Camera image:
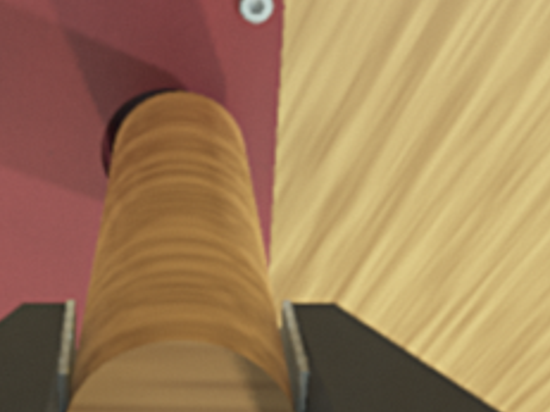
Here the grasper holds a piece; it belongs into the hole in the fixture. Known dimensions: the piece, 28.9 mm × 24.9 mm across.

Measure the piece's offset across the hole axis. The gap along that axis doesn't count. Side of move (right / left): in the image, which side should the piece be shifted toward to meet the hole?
Left

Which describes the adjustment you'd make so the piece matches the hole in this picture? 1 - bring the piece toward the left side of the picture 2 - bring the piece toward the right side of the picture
1

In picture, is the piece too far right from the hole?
Yes

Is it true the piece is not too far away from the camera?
Yes

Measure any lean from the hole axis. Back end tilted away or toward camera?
toward
